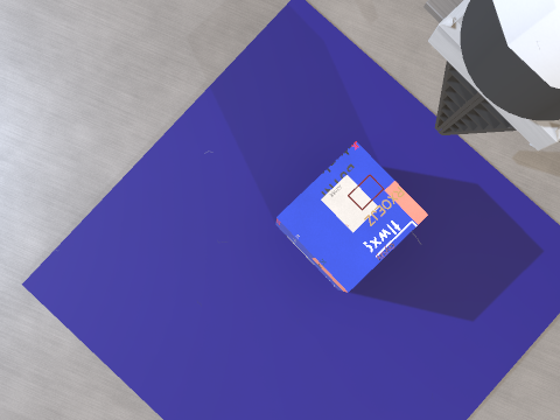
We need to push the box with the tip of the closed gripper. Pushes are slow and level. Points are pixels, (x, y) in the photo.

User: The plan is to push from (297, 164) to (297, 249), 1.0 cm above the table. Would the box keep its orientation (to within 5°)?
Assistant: No
